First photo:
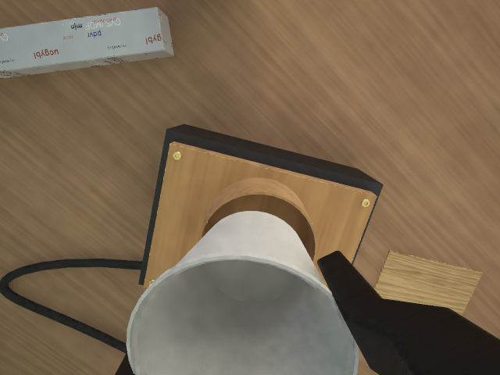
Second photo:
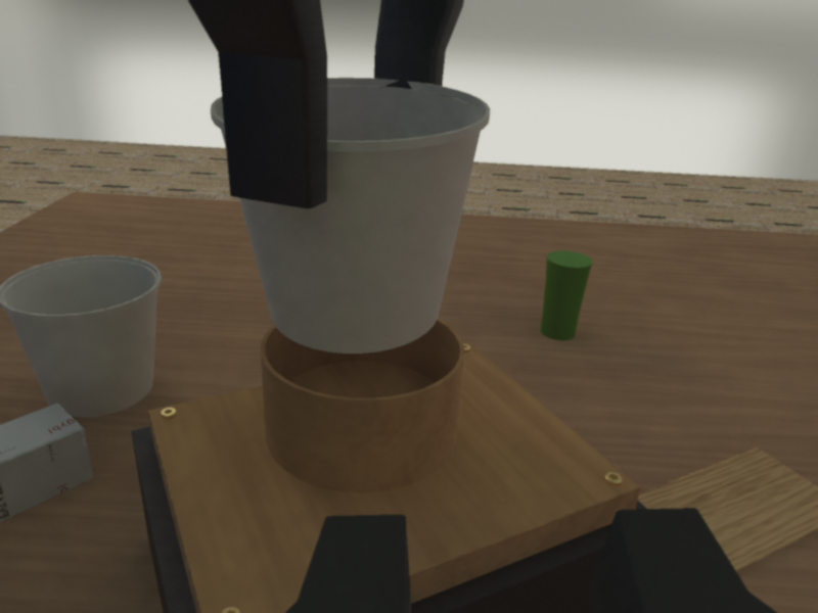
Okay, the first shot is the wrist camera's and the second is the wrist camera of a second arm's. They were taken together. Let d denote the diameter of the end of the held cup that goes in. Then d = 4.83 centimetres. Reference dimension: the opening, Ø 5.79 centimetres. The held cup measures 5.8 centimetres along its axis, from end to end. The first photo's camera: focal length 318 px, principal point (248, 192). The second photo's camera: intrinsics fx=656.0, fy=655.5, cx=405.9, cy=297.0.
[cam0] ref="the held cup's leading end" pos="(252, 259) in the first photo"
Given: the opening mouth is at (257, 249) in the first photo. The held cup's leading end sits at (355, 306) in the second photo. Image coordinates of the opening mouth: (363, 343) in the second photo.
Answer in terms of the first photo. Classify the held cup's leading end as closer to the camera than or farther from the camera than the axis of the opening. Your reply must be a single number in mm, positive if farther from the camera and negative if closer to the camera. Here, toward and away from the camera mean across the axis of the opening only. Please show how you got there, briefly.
The first photo: leading end at (252, 259), opening at (257, 249)
The second photo: leading end at (355, 306), opening at (363, 343)
Let g be the gap along the axis, d the offset away from the first photo's camera, and s the offset to the right in the first photo
s ≈ -2.4 mm
In the first photo it looks 4.5 mm out along the axis: 0.43 g + 0.9 d + 0.02 s = 4.5
In the second photo it looks 10.5 mm out along the axis: 0.87 g - 0.38 d + 0.31 s = 10.5
Solving: g = 12.5 mm, d = -0.9 mm
Final answer: -0.9

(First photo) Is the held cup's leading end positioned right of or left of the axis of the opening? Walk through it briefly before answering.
Leading end at (252, 259), opening at (257, 249)
Gap along the axis ≈ 12.5 mm
Pushed straight in, it lands at (252, 247)
Its miss has a component of 4.8 px left
Scale that way ≈ 1.99 px/mm
Offset = 4.8 / 1.99 = 2.4 mm
Final answer: Left

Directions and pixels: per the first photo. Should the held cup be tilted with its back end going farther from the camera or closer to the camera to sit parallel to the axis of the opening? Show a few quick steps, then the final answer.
If it were straight, the held cup would be seen about 27° from end-on
It's seen about 30° from end-on
Its back end leans 30 - 27 = 3° farther from the camera, so its leading end points closer to the camera
Final answer: Closer
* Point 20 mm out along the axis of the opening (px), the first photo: (258, 269)
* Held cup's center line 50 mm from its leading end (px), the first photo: (242, 339)
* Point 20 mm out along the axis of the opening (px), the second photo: (364, 282)
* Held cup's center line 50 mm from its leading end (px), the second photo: (353, 135)
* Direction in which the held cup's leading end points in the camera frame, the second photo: [-0.02, 0.87, 0.49]
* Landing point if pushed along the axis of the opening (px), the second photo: (355, 344)

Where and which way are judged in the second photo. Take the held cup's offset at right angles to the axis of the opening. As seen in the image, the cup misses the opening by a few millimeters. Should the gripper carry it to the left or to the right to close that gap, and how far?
To the right, 2.5 mm

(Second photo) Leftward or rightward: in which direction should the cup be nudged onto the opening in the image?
Rightward
